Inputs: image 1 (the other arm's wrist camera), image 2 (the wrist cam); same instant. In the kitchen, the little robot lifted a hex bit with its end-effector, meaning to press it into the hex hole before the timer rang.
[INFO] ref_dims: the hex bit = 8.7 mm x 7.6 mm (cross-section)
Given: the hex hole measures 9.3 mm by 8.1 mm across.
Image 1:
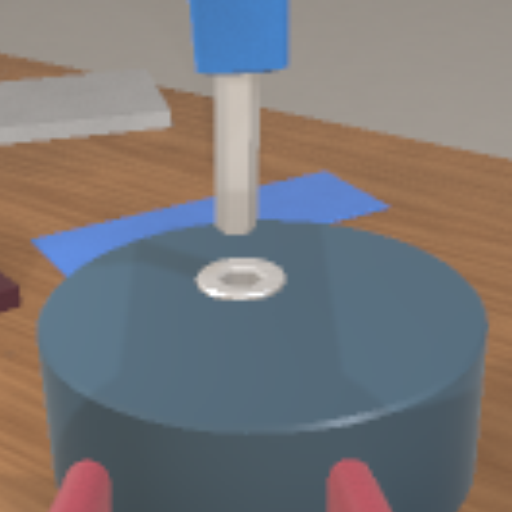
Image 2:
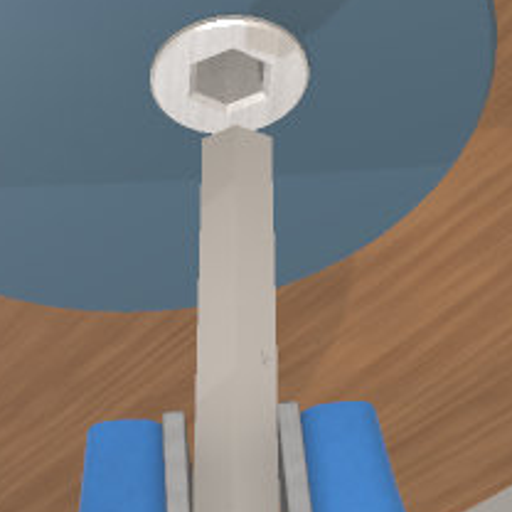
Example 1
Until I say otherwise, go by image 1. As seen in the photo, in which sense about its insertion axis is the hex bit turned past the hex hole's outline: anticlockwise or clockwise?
anticlockwise
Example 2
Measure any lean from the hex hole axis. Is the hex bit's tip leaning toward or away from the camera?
It's leaning away from the camera.
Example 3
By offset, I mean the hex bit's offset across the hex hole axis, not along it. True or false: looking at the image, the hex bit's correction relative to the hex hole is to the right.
True
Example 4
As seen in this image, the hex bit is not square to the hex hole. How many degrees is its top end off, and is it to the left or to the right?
2 degrees, to the right
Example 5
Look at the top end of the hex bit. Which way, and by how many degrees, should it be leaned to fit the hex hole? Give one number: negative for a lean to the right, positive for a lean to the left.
+2°
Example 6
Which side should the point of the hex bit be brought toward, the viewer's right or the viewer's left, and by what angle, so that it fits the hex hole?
The viewer's right, 2°
